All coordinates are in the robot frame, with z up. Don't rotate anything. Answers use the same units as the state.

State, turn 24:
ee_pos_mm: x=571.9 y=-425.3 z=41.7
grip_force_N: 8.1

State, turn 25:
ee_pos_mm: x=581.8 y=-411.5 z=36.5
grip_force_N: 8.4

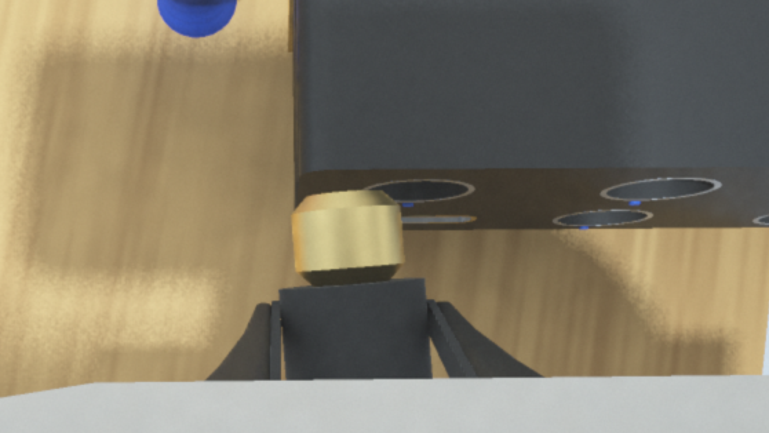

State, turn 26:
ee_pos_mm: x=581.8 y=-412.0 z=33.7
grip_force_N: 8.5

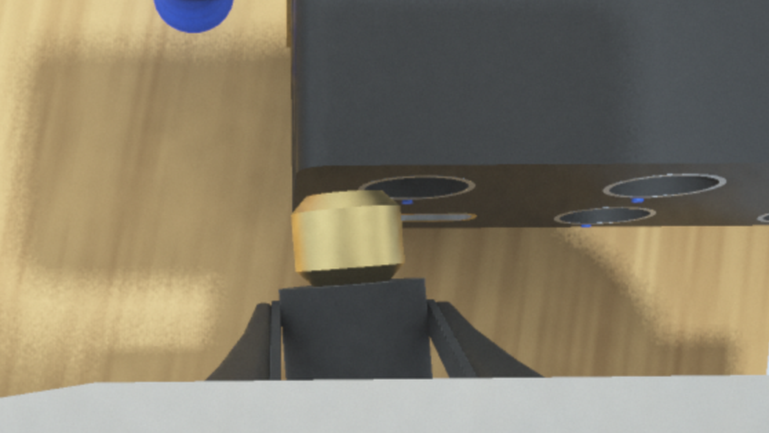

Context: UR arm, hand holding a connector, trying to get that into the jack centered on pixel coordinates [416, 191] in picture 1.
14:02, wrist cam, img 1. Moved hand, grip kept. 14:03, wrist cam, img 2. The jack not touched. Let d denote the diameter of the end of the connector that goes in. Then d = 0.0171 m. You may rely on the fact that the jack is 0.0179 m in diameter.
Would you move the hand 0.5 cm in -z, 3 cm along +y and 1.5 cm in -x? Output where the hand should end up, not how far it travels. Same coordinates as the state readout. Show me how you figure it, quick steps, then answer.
Now at x=581.8 y=-412.0 z=33.7
Move by x=-15.0 y=30.0 z=-5.0
x: 581.8 - 15.0 = 566.8
y: -412.0 + 30.0 = -382.0
z: 33.7 - 5.0 = 28.7
Answer: x=566.8 y=-382.0 z=28.7
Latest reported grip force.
8.5 N
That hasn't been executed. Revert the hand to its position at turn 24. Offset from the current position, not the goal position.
x=-9.9 y=-13.3 z=8.0
